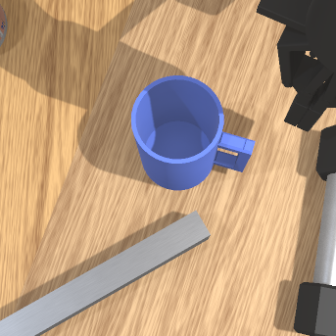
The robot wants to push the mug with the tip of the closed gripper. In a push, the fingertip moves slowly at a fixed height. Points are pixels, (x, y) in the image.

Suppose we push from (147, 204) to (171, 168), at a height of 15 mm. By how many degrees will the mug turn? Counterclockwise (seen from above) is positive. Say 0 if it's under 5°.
0
